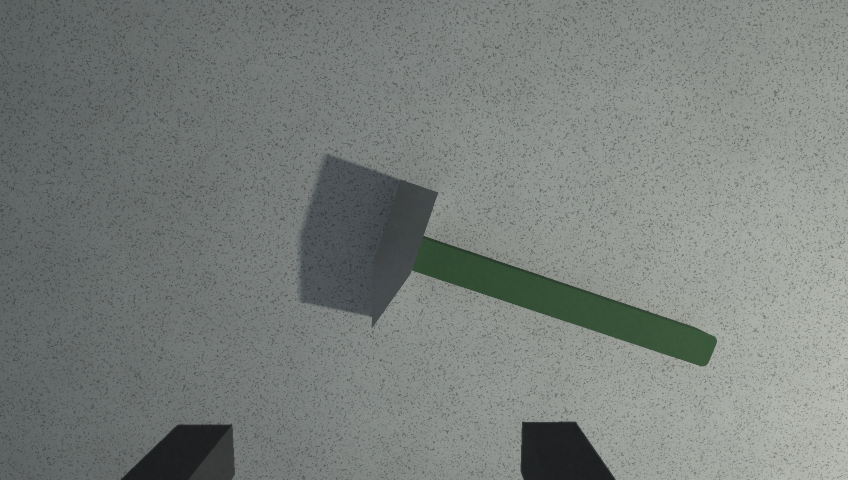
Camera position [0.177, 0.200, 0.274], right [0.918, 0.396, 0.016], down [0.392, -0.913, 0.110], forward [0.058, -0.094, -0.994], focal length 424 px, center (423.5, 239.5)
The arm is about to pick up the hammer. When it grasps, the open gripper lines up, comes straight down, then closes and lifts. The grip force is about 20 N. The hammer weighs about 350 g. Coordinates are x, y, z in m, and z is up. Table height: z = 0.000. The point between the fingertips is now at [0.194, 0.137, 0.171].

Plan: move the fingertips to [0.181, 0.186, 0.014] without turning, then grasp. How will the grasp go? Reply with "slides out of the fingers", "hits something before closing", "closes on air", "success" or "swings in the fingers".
success

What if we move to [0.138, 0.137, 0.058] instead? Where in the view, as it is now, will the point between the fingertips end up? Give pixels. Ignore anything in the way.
[297, 276]

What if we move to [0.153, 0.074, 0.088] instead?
[260, 425]
